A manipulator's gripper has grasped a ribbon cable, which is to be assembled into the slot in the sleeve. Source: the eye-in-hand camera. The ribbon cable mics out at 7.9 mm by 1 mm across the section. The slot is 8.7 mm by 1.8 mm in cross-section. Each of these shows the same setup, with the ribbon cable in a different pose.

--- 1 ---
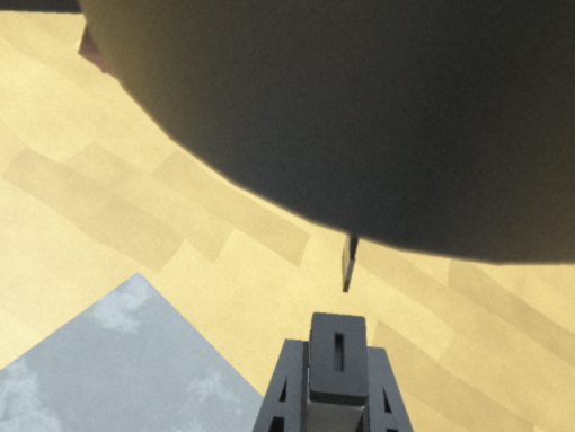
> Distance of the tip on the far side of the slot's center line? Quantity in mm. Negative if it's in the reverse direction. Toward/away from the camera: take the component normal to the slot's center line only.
3.7

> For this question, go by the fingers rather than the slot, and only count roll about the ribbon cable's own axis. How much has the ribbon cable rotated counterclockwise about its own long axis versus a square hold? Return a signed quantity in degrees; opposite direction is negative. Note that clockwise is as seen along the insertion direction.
0

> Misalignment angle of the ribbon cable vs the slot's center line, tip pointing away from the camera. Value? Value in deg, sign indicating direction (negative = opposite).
0

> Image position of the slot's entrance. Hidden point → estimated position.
(339, 351)

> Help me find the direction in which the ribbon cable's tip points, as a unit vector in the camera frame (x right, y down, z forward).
[0.01, 0.68, 0.74]

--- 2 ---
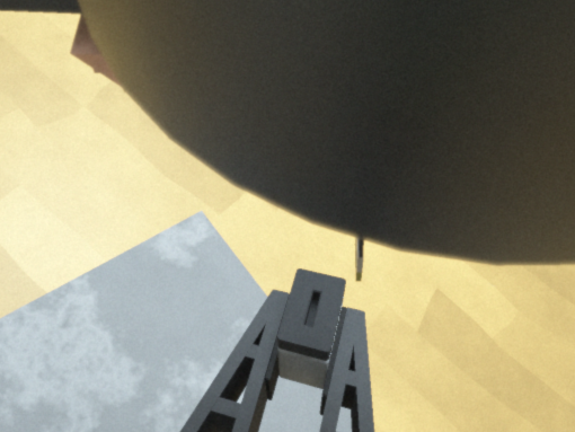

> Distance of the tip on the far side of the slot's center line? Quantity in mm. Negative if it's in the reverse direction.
-0.3

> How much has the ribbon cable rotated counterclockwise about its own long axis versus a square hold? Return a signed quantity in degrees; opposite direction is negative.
1

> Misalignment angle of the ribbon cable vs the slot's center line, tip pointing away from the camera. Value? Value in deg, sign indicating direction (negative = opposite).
6

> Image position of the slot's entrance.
(312, 307)

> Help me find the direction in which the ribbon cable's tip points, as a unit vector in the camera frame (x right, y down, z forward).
[0.14, 0.53, 0.84]

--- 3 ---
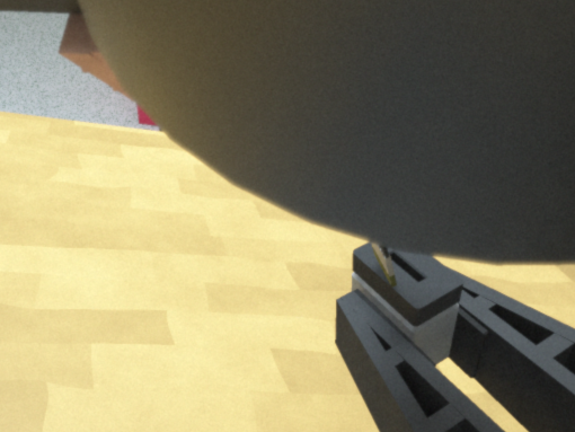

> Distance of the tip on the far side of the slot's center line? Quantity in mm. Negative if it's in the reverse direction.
-3.1

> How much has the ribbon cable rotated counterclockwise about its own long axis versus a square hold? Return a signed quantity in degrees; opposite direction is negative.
21

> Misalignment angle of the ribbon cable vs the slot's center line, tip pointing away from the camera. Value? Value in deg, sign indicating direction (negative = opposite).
15

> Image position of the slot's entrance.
(406, 265)

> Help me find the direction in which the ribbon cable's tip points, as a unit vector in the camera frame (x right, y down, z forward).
[0.32, 0.60, 0.73]

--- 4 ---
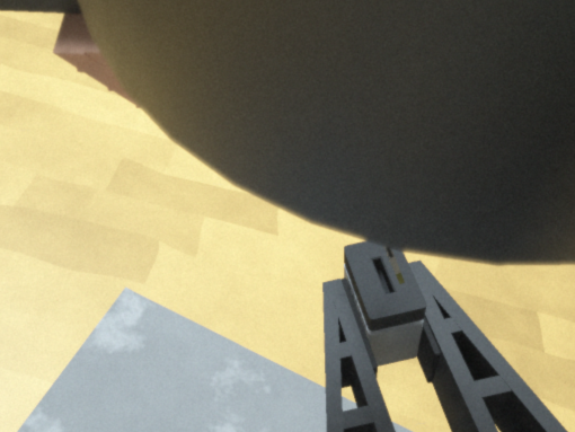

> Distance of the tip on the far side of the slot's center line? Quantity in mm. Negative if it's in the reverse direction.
-4.5

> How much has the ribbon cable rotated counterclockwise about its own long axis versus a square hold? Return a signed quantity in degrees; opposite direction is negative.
16

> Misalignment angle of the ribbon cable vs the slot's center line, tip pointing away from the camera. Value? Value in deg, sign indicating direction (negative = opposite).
7

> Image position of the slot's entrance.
(383, 274)

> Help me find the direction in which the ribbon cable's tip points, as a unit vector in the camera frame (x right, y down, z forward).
[0.39, 0.55, 0.74]
